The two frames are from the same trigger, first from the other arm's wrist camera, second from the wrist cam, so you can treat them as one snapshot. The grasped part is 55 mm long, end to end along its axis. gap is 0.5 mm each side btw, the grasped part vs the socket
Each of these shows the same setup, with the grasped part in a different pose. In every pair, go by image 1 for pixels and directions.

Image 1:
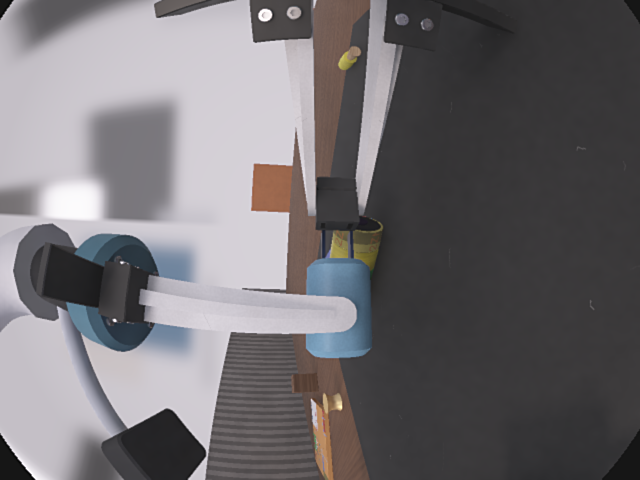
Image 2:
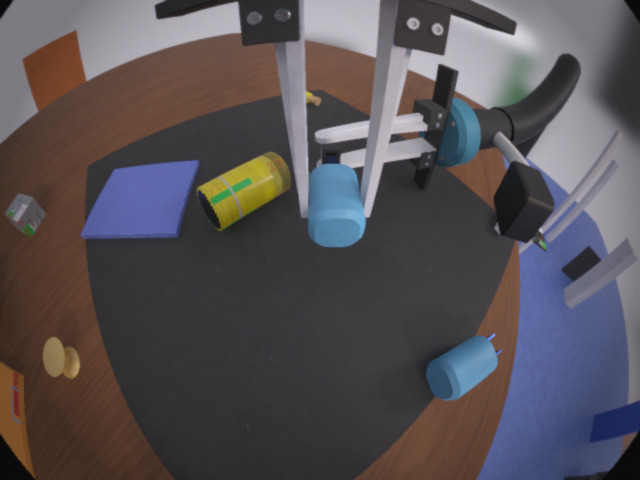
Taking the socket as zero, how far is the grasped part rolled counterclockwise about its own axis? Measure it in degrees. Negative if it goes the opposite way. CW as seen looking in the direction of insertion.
0
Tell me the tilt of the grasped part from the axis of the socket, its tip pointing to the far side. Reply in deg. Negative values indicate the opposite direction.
0
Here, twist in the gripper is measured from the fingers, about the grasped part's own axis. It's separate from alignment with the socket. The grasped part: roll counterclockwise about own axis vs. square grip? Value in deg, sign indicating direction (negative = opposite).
0
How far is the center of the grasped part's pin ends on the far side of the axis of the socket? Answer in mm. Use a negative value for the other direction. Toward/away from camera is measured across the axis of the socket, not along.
0.0
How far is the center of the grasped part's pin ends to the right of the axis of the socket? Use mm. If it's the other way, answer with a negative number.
0.0
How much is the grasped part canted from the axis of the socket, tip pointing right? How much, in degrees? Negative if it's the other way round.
0
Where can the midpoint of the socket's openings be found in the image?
(336, 226)
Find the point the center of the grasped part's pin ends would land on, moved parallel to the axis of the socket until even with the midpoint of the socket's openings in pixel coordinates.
(336, 226)

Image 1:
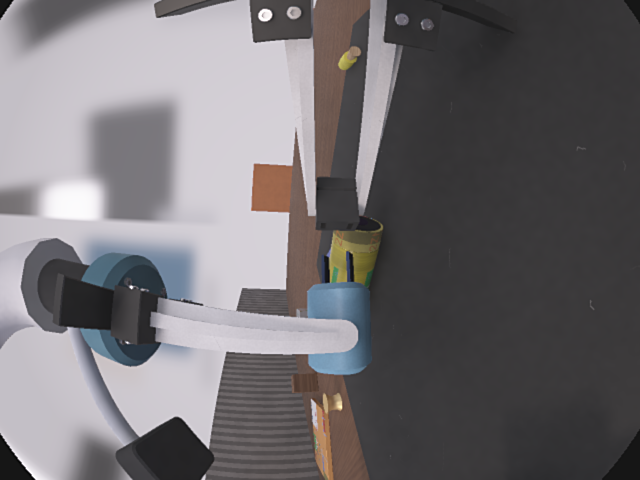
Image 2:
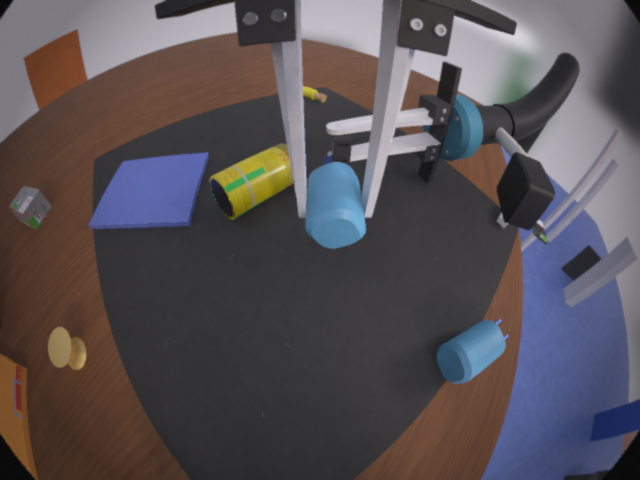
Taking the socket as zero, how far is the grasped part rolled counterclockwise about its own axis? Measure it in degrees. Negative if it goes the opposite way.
29
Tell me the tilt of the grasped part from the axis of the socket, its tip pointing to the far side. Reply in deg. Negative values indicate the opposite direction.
-2
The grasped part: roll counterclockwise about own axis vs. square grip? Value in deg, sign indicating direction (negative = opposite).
30
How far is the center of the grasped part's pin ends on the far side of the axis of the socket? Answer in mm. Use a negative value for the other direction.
6.9
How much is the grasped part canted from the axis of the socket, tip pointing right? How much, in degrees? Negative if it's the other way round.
-1
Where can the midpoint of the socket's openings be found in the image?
(336, 226)
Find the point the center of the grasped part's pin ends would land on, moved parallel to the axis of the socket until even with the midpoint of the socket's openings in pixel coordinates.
(336, 231)

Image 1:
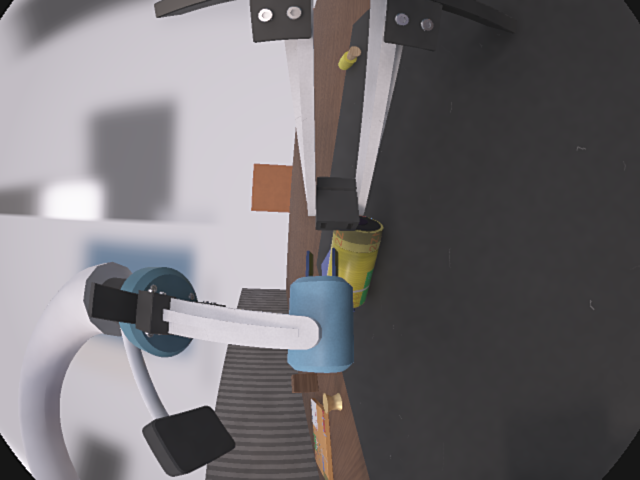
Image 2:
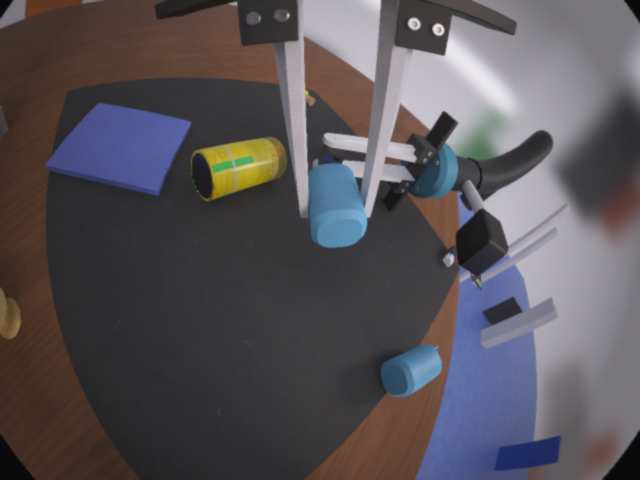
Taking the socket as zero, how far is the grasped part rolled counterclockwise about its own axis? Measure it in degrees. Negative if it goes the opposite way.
21
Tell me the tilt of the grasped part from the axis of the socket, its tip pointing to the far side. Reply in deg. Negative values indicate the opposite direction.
4
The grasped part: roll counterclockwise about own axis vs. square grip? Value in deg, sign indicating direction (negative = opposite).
0
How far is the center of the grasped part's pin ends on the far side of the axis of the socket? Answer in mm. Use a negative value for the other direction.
5.7
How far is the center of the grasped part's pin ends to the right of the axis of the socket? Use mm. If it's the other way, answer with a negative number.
-7.0
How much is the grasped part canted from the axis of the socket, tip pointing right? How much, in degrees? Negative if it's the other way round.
0
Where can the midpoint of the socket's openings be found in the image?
(336, 226)
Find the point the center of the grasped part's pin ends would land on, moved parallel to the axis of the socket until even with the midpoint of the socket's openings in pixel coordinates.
(322, 230)
